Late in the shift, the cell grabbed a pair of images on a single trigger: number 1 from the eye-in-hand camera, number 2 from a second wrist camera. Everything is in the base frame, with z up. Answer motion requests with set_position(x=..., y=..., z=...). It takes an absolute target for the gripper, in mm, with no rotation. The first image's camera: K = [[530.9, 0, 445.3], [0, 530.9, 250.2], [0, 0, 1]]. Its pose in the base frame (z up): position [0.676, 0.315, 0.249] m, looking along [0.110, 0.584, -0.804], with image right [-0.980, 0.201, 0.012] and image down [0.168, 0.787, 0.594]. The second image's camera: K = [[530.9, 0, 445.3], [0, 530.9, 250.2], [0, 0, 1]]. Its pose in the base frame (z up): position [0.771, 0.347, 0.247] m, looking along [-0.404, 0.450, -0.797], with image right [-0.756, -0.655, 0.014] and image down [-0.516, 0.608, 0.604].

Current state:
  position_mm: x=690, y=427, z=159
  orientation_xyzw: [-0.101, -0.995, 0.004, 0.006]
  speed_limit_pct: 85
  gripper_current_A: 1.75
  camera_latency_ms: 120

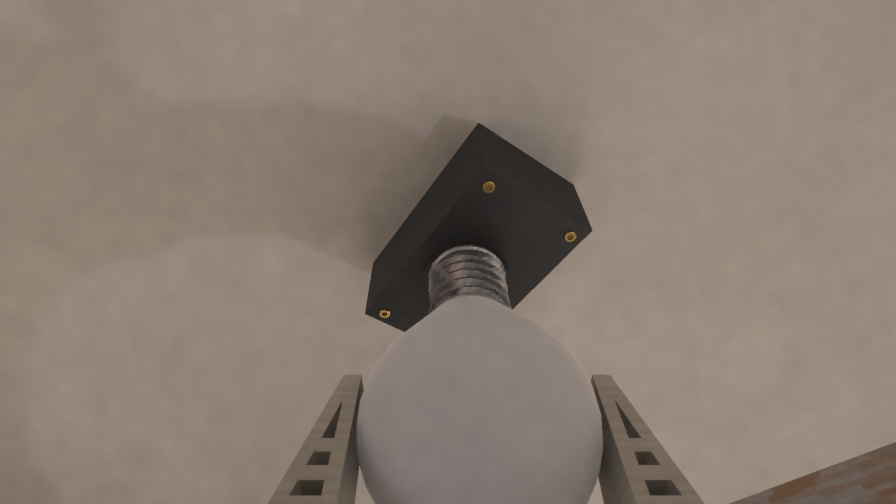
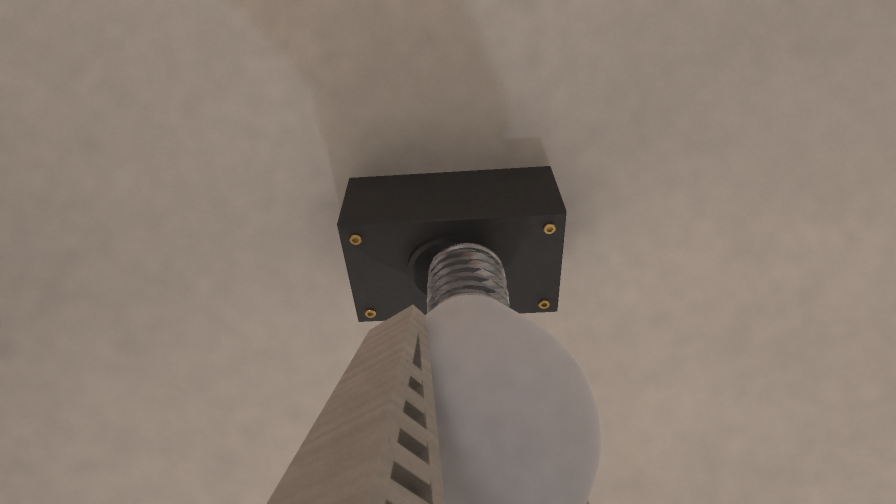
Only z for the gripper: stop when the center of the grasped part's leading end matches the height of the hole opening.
set_position(x=690, y=427, z=155)
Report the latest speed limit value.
85%
